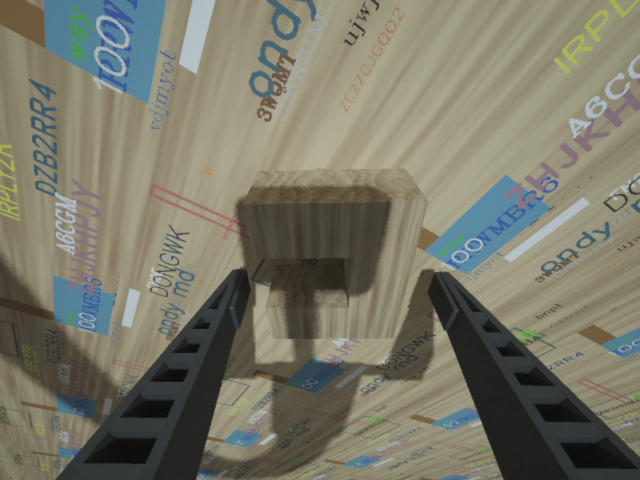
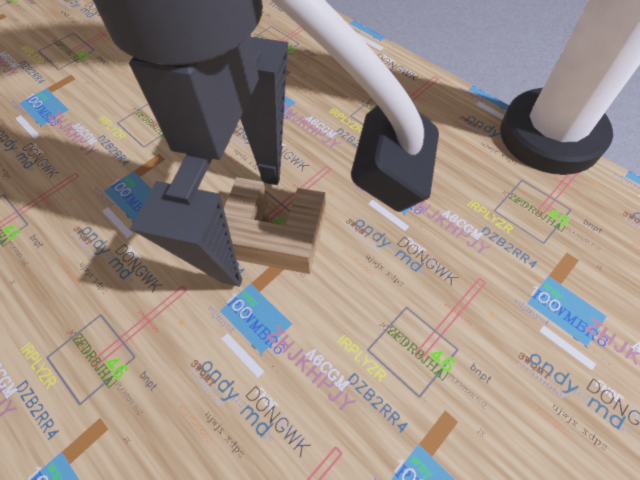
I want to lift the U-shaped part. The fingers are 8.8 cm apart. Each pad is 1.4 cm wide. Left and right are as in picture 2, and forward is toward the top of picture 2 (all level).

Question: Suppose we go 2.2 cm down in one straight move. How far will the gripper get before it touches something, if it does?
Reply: About 1.2 cm
